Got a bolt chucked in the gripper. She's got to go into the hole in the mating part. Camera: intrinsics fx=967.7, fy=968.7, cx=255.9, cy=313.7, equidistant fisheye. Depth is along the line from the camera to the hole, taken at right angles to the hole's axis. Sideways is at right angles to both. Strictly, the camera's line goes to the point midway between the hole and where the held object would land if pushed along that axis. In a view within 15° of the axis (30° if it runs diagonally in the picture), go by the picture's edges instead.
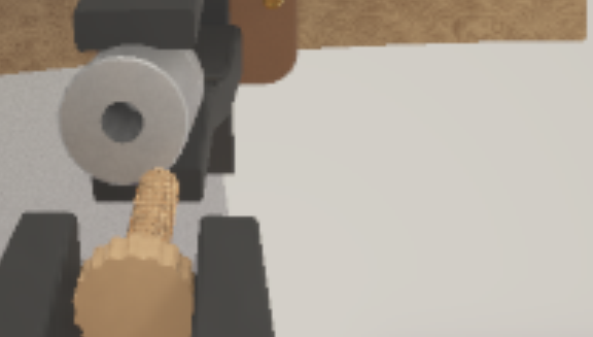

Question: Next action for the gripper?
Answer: Tilt the bolt's tail end 5° left and 5° toward the camera, pivoting on its tip. Move the bolt 0.90 cm left and 0.48 cm toward the camera. Then guide it straight in.

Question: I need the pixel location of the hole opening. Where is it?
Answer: (122, 122)

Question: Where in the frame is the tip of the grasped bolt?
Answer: (158, 186)

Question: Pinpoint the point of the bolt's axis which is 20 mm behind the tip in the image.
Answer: (146, 253)

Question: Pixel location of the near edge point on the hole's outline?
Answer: (131, 103)

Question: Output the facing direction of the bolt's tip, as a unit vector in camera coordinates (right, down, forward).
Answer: [-0.01, -0.53, 0.85]

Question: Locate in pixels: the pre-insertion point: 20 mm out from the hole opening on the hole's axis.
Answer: (96, 160)

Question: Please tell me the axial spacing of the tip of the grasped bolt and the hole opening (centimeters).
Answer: 0.39 cm

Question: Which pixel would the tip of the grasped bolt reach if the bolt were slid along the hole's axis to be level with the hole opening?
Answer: (162, 178)
